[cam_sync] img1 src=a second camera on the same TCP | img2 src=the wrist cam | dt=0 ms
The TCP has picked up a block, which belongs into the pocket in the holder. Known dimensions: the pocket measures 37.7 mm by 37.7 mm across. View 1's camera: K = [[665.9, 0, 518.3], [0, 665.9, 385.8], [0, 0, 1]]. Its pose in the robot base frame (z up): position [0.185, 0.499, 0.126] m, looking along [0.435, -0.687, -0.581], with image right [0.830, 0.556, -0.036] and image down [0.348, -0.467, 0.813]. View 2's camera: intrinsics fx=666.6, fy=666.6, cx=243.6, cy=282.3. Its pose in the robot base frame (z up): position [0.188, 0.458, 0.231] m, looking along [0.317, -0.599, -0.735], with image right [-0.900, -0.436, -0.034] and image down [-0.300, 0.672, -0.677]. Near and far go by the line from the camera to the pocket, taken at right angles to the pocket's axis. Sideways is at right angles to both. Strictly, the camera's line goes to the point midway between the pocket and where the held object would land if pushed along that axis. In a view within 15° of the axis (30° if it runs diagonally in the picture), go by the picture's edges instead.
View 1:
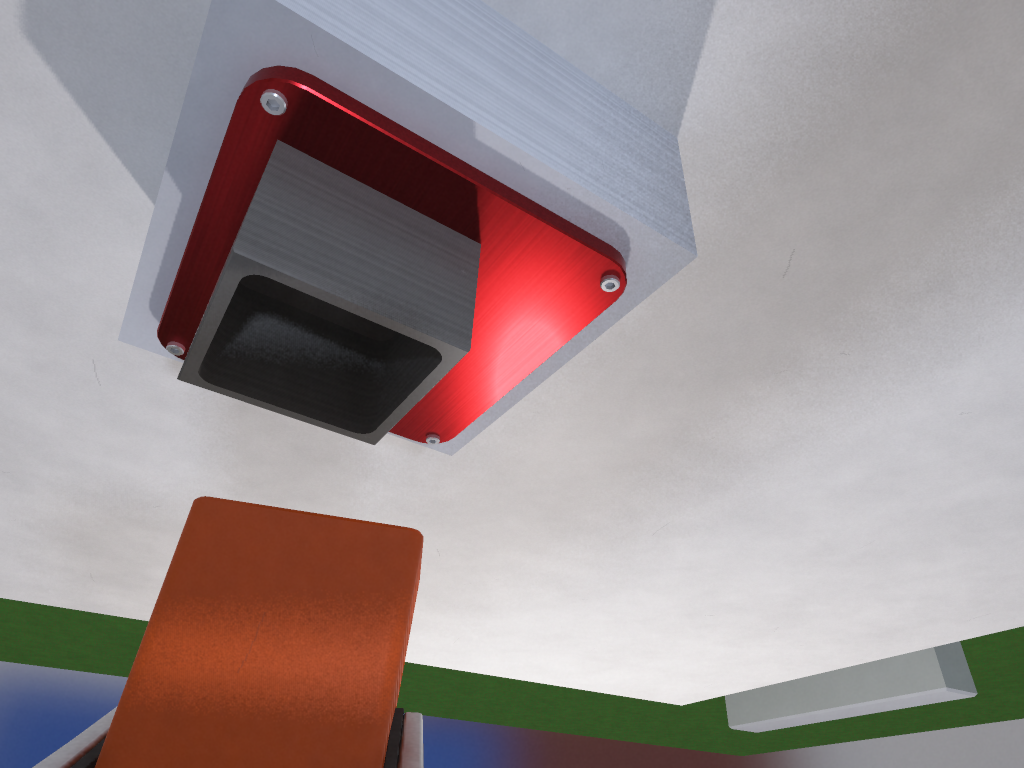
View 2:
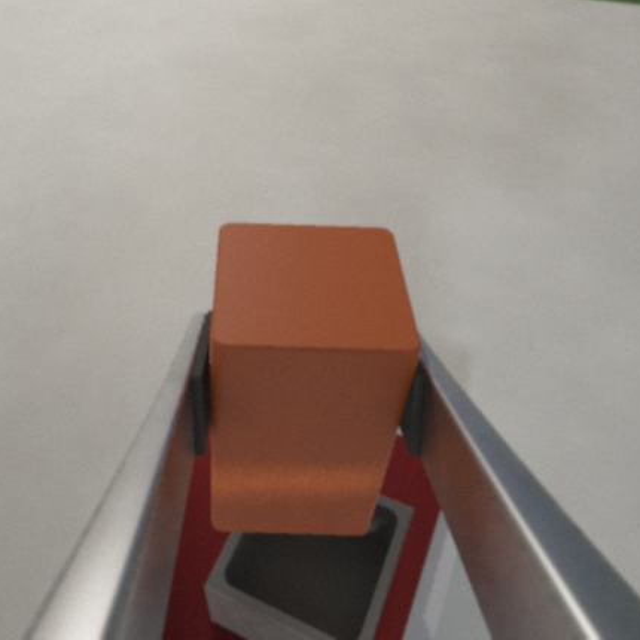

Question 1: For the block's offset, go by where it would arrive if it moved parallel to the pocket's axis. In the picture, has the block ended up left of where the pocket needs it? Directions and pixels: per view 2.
Yes
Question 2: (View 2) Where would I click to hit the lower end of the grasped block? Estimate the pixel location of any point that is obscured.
(288, 466)
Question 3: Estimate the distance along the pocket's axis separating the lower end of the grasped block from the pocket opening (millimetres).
32.5
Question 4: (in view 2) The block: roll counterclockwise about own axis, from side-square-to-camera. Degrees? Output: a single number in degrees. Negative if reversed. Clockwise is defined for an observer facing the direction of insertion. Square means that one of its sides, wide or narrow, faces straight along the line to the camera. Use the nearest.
8
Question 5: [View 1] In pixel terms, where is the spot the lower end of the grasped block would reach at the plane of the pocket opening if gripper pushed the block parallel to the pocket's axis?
(355, 390)
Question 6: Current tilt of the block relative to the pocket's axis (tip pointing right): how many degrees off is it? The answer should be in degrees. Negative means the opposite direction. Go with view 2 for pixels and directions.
-3
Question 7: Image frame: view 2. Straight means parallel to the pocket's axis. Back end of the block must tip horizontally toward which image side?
Left
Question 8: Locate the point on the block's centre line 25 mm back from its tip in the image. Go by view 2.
(296, 399)
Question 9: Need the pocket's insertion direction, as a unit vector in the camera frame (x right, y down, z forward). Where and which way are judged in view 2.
[0.03, 0.68, 0.74]
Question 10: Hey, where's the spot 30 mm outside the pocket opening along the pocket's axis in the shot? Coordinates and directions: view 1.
(279, 508)
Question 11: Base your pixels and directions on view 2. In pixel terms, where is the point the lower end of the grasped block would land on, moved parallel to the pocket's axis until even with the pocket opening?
(286, 521)
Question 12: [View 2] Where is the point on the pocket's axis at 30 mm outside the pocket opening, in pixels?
(318, 497)
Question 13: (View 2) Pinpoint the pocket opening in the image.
(312, 546)
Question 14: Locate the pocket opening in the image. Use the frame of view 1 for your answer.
(317, 366)
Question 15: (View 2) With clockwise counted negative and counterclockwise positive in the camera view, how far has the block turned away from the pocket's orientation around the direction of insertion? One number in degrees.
+25°
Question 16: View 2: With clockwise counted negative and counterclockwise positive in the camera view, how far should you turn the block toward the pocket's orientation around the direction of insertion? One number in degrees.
-25°
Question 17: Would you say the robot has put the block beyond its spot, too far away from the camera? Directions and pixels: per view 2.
Yes
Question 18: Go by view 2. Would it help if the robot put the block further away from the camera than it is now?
No
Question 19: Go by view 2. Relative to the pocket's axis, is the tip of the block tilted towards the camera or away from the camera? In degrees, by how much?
7 degrees towards
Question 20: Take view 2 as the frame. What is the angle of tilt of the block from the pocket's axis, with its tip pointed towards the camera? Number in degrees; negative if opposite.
7
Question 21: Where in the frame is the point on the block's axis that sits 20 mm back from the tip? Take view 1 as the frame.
(289, 664)
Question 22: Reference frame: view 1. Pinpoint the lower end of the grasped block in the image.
(321, 542)
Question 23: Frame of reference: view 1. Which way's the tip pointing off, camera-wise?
Toward the camera.
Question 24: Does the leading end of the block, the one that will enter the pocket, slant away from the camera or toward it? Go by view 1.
toward
